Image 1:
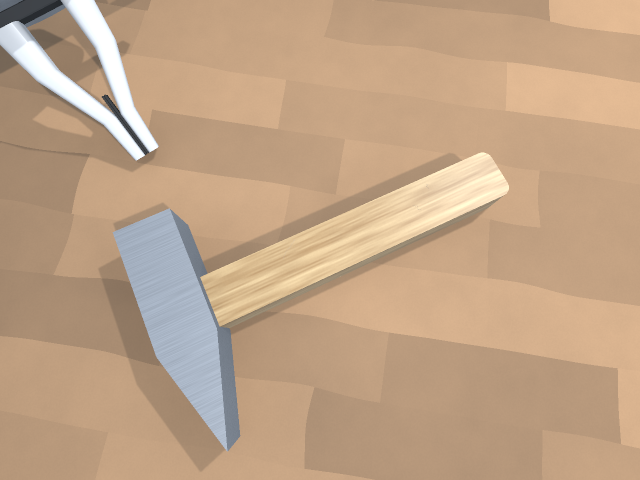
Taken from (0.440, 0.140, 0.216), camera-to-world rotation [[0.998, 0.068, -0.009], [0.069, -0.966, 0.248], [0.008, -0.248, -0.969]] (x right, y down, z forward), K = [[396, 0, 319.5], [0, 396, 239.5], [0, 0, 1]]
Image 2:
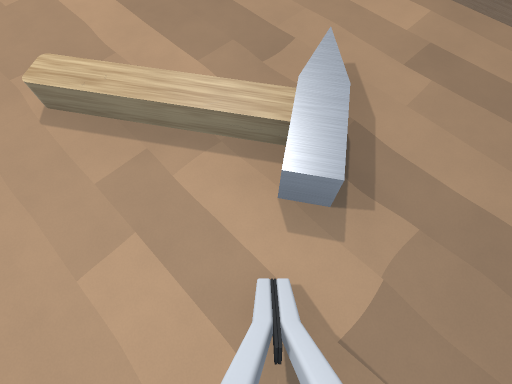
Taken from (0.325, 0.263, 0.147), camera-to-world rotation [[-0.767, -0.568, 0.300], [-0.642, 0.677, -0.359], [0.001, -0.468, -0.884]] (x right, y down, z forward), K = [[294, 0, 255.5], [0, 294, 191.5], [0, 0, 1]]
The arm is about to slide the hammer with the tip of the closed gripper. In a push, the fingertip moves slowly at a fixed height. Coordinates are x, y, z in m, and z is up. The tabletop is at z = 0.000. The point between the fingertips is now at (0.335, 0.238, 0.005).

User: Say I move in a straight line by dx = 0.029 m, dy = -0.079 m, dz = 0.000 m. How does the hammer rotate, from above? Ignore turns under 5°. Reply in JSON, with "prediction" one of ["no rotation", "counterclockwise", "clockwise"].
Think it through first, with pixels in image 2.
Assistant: The push goes from (273, 286) to (317, 148).
In image 2, it goes mostly up.
The center of mass is at (302, 119). Projected to the push's height, it's at (300, 129).
The push's line passes right of the center of mass.
Pushing up, right of the center of mass, turns it counterclockwise.
Answer: {"prediction": "counterclockwise"}

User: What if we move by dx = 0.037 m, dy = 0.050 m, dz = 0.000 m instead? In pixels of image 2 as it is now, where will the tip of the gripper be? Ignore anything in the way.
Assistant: (137, 321)

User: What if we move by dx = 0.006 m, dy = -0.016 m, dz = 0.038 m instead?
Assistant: (292, 223)
